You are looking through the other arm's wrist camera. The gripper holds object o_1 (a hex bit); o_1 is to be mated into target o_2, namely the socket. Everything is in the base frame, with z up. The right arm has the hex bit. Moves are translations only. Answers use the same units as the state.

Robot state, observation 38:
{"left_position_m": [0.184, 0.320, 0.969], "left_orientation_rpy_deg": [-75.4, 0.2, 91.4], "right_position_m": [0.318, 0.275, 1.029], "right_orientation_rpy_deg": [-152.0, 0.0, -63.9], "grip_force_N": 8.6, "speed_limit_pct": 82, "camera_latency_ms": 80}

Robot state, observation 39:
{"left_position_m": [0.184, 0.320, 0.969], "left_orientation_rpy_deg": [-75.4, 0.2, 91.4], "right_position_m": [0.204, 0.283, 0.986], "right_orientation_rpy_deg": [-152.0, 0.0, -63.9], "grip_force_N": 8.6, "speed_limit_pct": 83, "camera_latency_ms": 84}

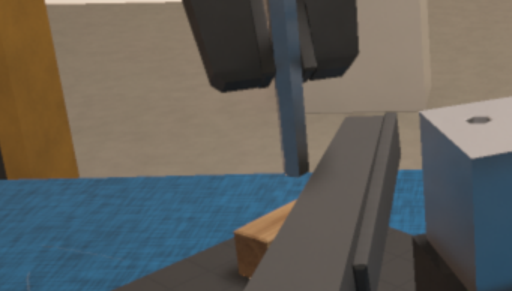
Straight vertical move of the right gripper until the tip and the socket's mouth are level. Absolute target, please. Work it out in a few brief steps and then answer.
Now at [0.204, 0.283, 0.986]
Move by [0.000, 0.000, -0.001]
x: 0.204 + 0.000 = 0.204
y: 0.283 + 0.000 = 0.283
z: 0.986 - 0.001 = 0.985
Answer: [0.204, 0.283, 0.985]

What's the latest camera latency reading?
84 ms
